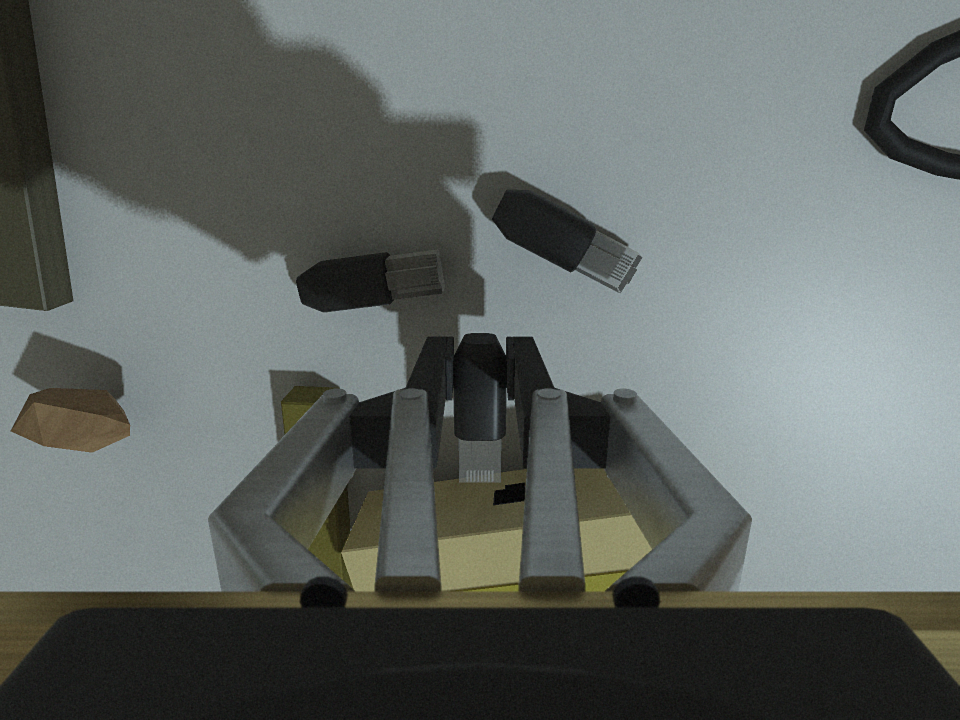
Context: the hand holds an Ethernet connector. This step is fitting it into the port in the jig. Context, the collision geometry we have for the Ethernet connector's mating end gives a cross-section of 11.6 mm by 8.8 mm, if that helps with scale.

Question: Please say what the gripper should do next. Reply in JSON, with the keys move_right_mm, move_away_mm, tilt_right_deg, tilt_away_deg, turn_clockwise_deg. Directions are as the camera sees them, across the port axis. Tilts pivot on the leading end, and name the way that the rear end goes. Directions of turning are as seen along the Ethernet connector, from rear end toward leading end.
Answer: {"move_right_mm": 8.8, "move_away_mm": 6.5, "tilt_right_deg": -12, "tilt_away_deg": 2, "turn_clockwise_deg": 4}
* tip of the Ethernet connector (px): [479, 476]
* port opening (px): [514, 495]
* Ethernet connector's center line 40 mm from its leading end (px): [479, 343]
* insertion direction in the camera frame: [0.20, 0.92, 0.33]
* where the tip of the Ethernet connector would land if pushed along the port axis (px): [488, 513]
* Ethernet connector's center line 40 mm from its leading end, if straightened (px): [448, 345]
